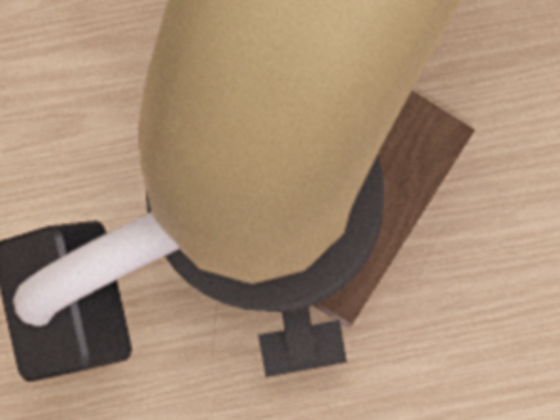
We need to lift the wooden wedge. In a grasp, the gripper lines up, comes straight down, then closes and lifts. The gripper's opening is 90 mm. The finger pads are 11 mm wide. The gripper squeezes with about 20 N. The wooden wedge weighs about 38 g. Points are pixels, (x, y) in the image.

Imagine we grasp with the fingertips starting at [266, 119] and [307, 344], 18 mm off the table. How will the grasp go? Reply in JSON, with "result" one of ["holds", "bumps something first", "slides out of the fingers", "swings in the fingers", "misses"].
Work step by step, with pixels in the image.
Way in: clear.
The fingers overlap it by 19 mm from their tips.
They meet a corner or a slope.
That's too steep for friction to hold.
Answer: {"result": "slides out of the fingers"}
